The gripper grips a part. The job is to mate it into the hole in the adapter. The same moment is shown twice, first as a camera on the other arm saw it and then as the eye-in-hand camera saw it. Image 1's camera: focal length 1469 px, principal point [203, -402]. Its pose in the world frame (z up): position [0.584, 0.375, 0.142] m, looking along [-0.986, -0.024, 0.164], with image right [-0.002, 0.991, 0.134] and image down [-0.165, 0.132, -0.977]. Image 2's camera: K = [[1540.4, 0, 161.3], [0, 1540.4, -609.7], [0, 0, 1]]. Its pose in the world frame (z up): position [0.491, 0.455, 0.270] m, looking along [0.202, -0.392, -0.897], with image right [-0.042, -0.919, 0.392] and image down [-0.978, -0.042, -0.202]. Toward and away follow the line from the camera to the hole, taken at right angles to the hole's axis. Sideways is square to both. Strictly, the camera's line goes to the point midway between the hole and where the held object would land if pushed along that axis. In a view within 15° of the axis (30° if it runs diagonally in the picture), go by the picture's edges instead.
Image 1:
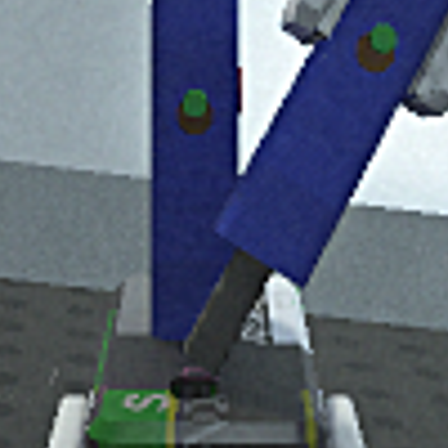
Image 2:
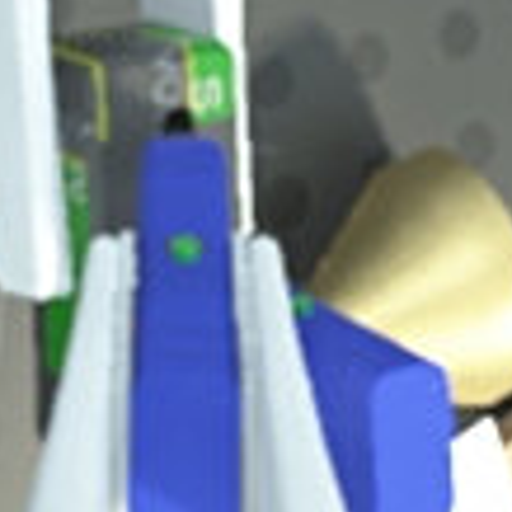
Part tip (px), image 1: [199, 362]
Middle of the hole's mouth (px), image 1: [193, 387]
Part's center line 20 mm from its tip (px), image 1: [308, 161]
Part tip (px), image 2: [182, 155]
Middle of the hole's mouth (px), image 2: [179, 133]
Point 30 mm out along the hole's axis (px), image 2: [337, 195]
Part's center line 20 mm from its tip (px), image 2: [183, 254]
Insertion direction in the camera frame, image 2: [-0.51, 0.20, 0.84]
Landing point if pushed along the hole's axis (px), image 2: [176, 153]
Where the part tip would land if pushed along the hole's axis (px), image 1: [199, 379]
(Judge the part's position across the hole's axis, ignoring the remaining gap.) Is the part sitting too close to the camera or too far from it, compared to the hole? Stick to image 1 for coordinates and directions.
Too far
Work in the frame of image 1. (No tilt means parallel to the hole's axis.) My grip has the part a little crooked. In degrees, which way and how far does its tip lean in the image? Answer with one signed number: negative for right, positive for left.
31°
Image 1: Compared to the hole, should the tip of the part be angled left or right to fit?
Right.
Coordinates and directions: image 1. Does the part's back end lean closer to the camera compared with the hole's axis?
No
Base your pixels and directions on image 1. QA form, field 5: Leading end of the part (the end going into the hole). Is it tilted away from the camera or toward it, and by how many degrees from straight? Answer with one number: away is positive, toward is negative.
-14°
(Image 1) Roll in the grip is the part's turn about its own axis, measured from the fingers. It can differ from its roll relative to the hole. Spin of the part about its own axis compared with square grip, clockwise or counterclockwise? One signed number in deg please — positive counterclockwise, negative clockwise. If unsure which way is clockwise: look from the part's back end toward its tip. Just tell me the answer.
-2
